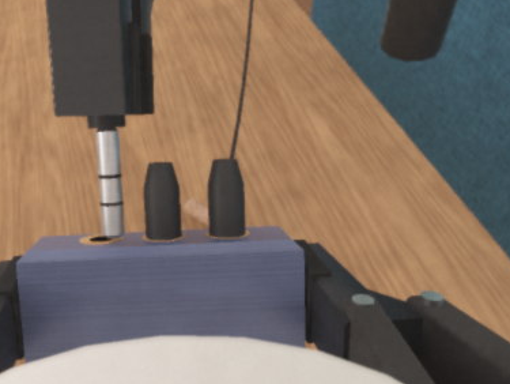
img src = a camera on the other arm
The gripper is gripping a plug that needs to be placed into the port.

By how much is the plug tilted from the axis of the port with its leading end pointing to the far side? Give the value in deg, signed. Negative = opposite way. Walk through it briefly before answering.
If it were straight, the plug would be seen about 77° from end-on
It's seen about 77° from end-on
Its rear end leans 77 - 77 = 0°
Final answer: 0
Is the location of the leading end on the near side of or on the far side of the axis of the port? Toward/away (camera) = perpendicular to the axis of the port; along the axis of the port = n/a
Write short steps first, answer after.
Leading end at (114, 236), port at (101, 239)
Gap along the axis ≈ 1.5 mm
Pushed straight in, it lands at (114, 241)
Its miss has a component of 3.6 px to the near side
Scale that way ≈ 0.86 px/mm
Offset = 3.6 / 0.86 = 4.2 mm
Final answer: near side
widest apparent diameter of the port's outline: 23 px
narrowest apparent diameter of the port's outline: 6 px
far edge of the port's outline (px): (101, 236)
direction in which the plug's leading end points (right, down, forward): [0.05, 0.99, 0.13]
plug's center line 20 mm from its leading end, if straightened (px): (109, 164)
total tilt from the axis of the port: 0°
